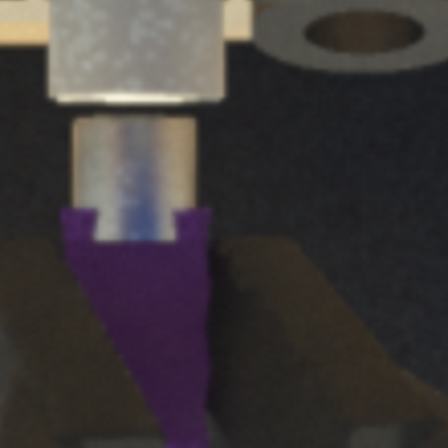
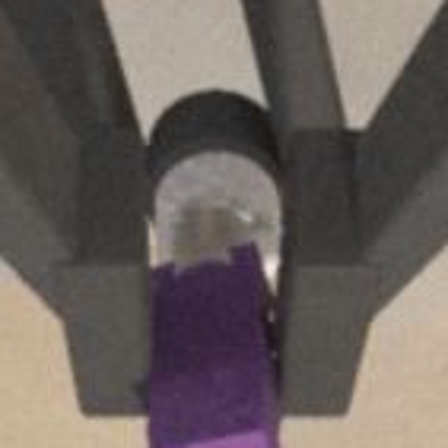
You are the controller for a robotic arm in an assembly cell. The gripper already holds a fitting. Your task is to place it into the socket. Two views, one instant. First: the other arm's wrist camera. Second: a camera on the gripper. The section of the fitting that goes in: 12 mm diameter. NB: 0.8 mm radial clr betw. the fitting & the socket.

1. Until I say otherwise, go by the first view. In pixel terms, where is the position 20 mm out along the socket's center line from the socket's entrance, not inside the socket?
(135, 297)
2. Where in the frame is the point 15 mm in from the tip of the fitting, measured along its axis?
(134, 271)
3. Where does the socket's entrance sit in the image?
(136, 97)
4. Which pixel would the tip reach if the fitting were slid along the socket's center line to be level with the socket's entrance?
(135, 96)
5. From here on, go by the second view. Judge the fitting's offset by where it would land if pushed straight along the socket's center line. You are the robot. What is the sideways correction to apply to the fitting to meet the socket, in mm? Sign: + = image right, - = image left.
+1 mm
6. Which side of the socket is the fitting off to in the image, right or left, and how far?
Left, 1 mm
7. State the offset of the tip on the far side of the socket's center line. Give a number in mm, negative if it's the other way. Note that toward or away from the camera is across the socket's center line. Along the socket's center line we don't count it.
-3
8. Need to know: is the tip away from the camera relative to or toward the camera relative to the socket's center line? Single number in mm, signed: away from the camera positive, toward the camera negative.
-3
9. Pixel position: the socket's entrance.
(218, 248)
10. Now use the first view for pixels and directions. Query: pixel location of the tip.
(135, 118)
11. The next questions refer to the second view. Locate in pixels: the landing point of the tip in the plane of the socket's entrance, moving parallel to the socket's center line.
(211, 233)
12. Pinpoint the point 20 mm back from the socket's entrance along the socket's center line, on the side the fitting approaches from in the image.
(220, 343)
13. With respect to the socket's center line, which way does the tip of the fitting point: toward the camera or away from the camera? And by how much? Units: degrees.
0 degrees
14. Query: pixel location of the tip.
(212, 242)
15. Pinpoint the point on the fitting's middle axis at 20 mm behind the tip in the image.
(214, 339)
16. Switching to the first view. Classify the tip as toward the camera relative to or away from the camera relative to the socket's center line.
Toward
